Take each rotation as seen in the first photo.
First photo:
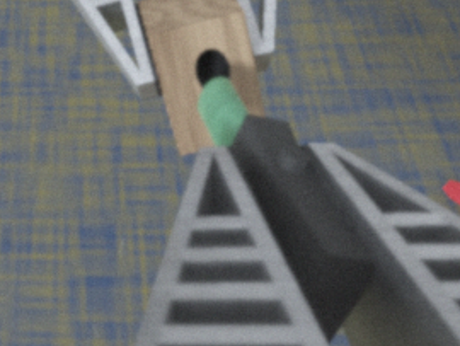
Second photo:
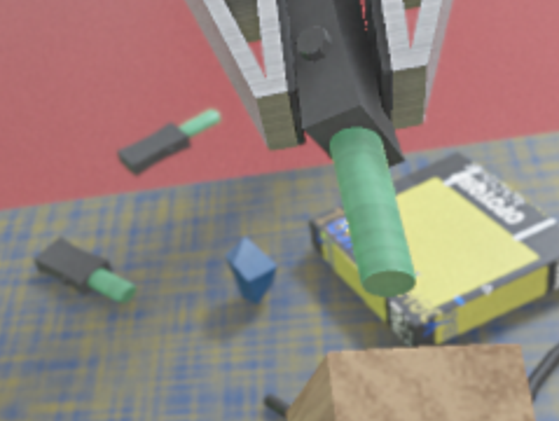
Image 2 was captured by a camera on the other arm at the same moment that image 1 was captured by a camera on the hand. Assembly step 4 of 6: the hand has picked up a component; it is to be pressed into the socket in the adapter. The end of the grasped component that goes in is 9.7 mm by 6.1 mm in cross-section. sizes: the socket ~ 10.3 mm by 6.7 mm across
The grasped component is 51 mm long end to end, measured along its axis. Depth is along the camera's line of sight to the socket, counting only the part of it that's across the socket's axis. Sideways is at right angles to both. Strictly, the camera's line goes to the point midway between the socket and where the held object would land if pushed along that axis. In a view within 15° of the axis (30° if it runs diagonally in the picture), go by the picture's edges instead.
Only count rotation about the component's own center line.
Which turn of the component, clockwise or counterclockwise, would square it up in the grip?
counterclockwise
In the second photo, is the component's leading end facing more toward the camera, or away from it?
toward
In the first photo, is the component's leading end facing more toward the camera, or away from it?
away
